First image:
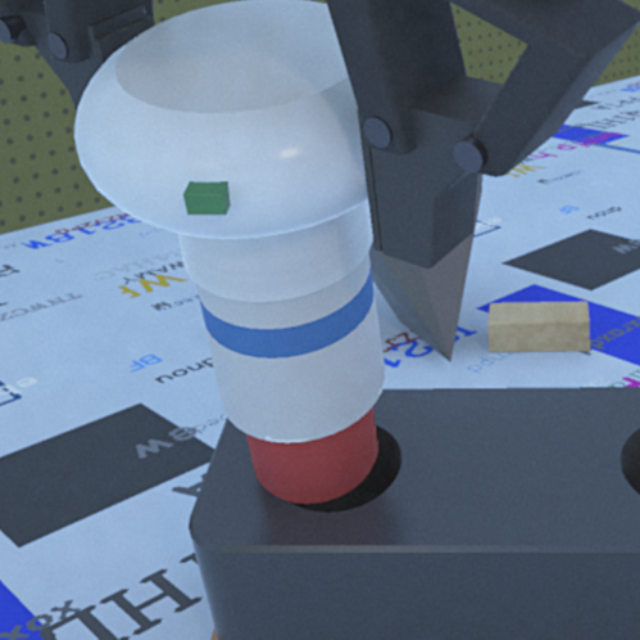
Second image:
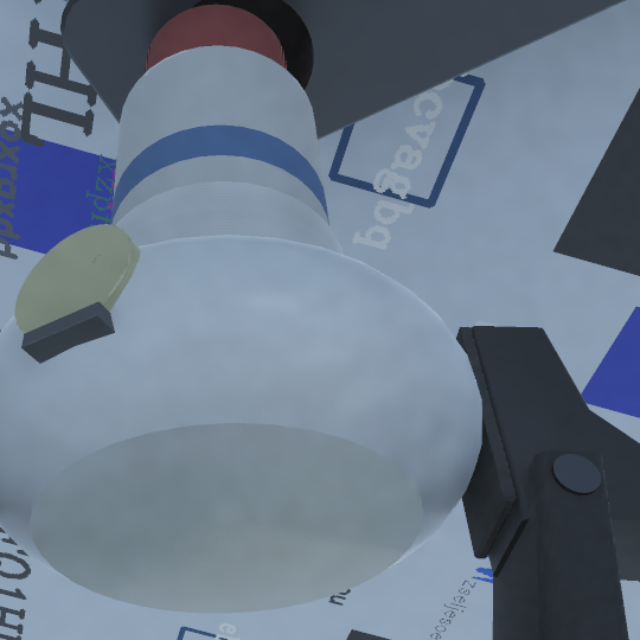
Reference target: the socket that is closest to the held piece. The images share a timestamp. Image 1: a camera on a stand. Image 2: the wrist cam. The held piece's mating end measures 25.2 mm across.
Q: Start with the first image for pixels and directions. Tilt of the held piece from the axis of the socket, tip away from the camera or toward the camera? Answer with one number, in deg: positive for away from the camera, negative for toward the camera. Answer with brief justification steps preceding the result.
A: Tip at (316, 456)
50 mm back along its center line: (282, 261)
If it were straight, that would be at (281, 251)
The difference has a component of 9.2 px toward the camera
At about 2.99 px/mm, that's 9.2 / 2.99 = 3.1 mm
Its back end leans asin(3.1 / 50) = 4° that way, so its tip points away from the camera
So: 4
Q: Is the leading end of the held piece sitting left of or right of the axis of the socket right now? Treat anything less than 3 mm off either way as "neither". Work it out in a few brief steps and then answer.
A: Tip at (316, 456), socket at (338, 463)
Gap along the axis ≈ 0.9 mm
Pushed straight in, it lands at (317, 459)
Its miss has a component of 20.6 px left
Scale that way ≈ 5.0 px/mm
Offset = 20.6 / 5.0 = 4.1 mm
So: left
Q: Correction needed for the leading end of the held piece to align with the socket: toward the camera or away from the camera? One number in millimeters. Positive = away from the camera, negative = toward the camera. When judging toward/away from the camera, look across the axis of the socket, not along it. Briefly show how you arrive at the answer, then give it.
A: The first image: tip at (316, 456), socket at (338, 463)
The second image: tip at (216, 69), socket at (242, 60)
Let g be the gap along the axis, d the offset away from the first image's camera, and s the offset to the right in the first image
s ≈ -4.1 mm
In the first image it looks 2.3 mm out along the axis: 0.73 g + 0.69 d + 0.01 s = 2.3
In the second image it looks 1.5 mm out along the axis: 0.45 g - 0.62 d - 0.64 s = 1.5
Solving: g = 0.9 mm, d = 2.5 mm
So: -2.5
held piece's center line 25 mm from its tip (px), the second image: (218, 151)
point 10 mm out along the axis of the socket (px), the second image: (241, 88)
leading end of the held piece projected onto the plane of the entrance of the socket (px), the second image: (216, 66)
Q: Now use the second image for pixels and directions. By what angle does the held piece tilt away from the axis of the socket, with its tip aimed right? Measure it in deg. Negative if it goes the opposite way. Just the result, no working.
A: -3
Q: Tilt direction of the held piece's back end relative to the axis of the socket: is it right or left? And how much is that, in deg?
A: 3° right
